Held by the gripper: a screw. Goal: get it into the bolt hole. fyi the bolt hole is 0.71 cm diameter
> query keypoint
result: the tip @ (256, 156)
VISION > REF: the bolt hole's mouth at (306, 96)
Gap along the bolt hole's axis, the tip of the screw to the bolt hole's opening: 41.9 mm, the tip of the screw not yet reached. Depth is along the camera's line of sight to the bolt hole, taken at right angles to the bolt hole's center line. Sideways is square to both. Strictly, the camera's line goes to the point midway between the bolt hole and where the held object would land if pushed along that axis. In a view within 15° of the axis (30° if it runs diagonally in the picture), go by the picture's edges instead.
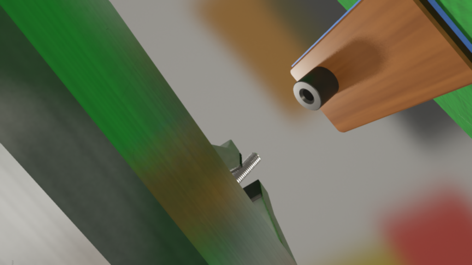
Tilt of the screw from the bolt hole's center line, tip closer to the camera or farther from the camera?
Farther
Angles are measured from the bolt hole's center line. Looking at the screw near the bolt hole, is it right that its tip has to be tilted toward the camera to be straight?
Yes
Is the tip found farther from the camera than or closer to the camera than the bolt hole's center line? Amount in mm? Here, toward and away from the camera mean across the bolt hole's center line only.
Farther, 3.7 mm
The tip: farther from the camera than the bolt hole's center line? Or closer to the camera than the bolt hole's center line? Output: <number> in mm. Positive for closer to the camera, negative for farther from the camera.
-3.7
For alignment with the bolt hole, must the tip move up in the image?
Yes
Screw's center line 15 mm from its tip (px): (236, 177)
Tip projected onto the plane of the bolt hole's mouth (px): (311, 107)
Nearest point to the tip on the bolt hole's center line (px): (249, 145)
